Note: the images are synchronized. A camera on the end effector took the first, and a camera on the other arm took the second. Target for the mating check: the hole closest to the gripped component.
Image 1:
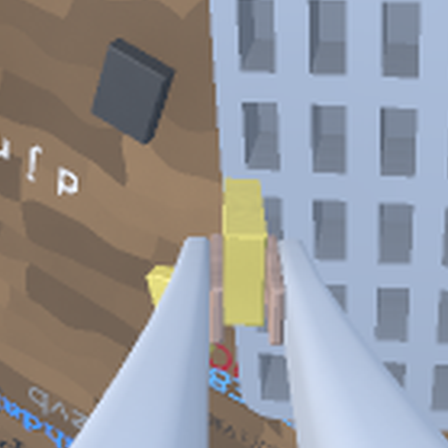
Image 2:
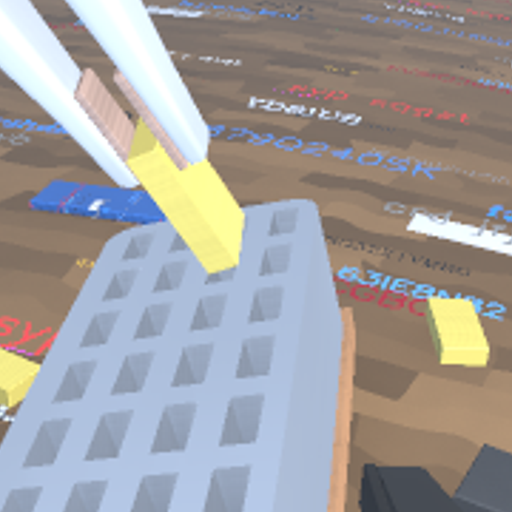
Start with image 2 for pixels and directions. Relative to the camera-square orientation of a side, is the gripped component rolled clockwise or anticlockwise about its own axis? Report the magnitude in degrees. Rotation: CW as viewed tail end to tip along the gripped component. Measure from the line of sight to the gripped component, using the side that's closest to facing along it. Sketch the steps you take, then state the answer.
Across its tip, its midline runs from (213, 249) to (241, 240)
Square to the camera, that would run from (214, 253) to (240, 236)
So it's rolled about 28° clockwise
Answer: 28° clockwise
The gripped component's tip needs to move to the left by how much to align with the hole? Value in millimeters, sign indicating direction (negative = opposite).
0.5
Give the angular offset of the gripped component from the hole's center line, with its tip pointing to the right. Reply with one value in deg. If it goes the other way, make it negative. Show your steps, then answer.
Tip at (227, 244)
30 mm back along its center line: (150, 135)
If it were straight, that would be at (188, 106)
The difference has a component of 44.3 px to the left
At about 5.42 px/mm, that's 44.3 / 5.42 = 8.2 mm
Its tail end leans asin(8.2 / 30) = 16° that way, so its tip points to the right
Answer: 16
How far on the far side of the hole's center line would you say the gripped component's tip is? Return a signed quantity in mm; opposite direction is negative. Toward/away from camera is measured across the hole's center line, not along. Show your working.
Image 2: tip at (227, 244), hole at (256, 355)
Image 1: tip at (240, 217), hole at (261, 136)
Let g be the gap along the axis, d the offset away from image 2's camera, and s the offset to the right in image 2
s ≈ 0.5 mm
In image 2 it looks 23.0 mm out along the axis: 0.86 g + 0.51 d = 23.0
In image 1 it looks 1.2 mm across the axis (right is positive): 0.55 d - 0.83 s = 1.2
Solving: g = 25.0 mm, d = 2.9 mm
Answer: 2.9
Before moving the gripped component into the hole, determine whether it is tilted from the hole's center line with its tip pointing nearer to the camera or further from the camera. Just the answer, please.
Further
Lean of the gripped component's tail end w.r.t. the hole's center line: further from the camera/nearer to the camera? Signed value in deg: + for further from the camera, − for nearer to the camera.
-12
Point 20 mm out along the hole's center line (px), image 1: (243, 189)
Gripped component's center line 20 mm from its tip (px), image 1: (242, 256)
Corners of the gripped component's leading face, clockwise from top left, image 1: (223, 177), (259, 178), (256, 256), (221, 255)
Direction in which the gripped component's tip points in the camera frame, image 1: [-0.09, -0.20, 0.98]
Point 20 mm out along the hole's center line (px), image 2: (233, 273)
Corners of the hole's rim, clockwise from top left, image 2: (244, 338), (276, 334), (268, 374), (234, 379)
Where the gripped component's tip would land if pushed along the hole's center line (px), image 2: (256, 348)
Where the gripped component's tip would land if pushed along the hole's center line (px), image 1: (263, 149)
